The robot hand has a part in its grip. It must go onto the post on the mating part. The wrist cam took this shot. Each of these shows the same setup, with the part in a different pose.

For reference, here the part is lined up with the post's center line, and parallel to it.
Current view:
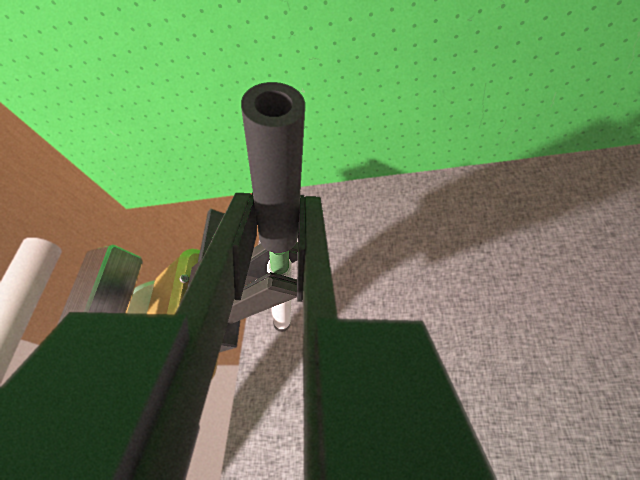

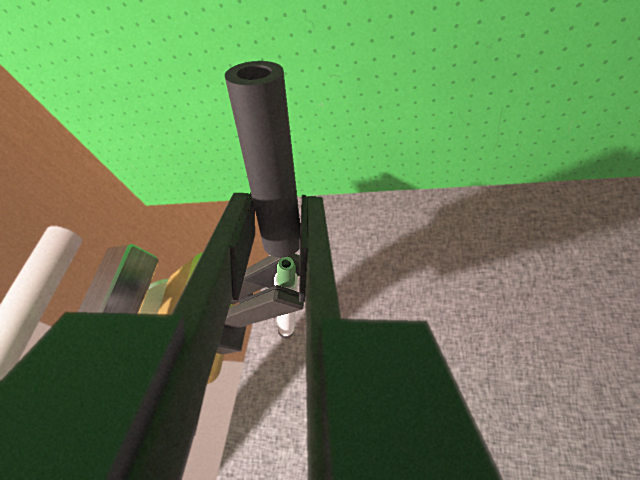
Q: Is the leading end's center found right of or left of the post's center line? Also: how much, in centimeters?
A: 0.1 cm left

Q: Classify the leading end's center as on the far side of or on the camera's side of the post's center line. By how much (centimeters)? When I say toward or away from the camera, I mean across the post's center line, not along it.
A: 0.1 cm to the camera's side
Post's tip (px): [286, 263]
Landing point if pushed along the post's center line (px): [283, 266]

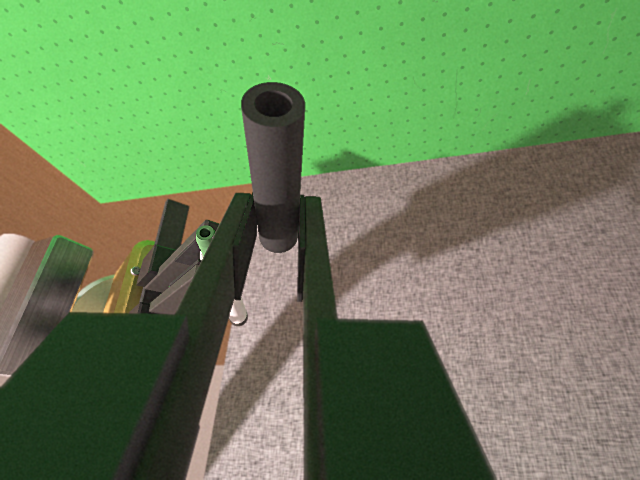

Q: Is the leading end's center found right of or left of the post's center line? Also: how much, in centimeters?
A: 2.3 cm right

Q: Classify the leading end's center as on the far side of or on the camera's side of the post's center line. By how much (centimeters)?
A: 0.7 cm to the camera's side
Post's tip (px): [205, 232]
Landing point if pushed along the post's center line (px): [278, 236]

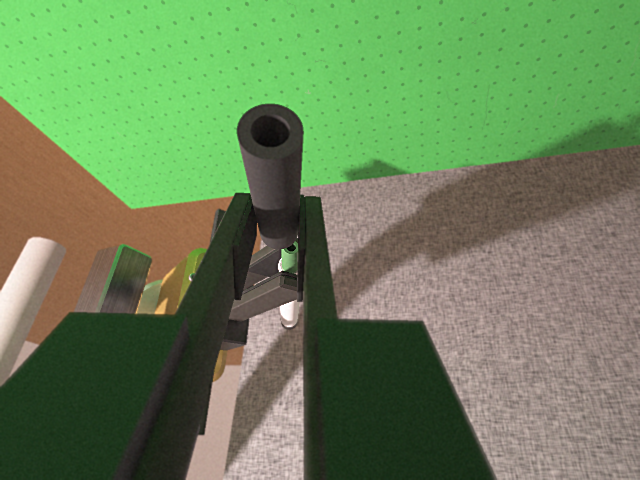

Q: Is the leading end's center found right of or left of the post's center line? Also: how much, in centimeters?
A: 0.4 cm left
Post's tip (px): [291, 247]
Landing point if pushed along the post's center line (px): [279, 246]

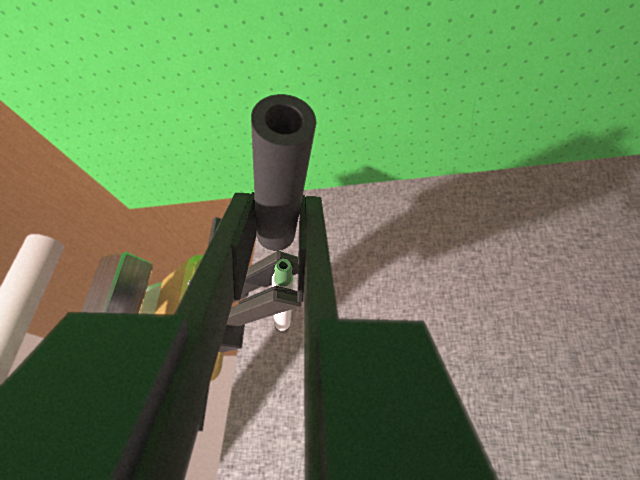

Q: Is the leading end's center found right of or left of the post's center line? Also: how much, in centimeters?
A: 0.3 cm left

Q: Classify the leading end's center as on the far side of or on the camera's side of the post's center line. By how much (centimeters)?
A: 0.0 cm
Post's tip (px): [283, 265]
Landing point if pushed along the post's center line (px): [276, 264]

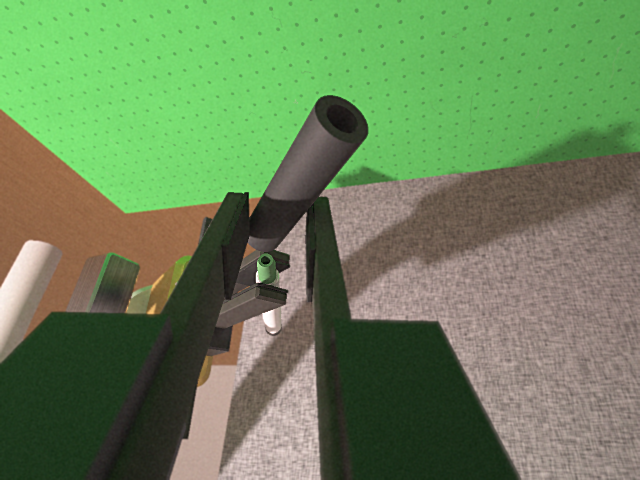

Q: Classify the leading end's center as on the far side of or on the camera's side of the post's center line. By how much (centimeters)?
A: 0.0 cm
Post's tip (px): [265, 260]
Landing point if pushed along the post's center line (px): [265, 260]
